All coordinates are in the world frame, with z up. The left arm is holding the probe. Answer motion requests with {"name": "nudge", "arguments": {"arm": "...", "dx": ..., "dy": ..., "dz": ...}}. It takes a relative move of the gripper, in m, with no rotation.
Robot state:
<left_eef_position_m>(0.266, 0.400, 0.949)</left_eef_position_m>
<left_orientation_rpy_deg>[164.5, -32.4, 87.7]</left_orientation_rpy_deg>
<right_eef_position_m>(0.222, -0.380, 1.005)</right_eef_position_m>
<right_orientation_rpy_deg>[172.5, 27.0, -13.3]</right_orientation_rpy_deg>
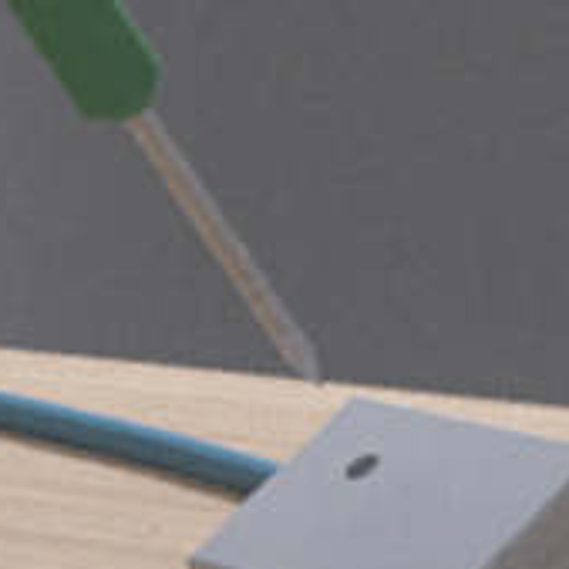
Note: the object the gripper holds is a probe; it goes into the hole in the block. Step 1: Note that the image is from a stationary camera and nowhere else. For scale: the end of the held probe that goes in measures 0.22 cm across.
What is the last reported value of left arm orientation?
[164.5, -32.4, 87.7]
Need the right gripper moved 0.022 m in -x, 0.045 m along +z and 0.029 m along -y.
{"name": "nudge", "arguments": {"arm": "right", "dx": -0.022, "dy": -0.029, "dz": 0.045}}
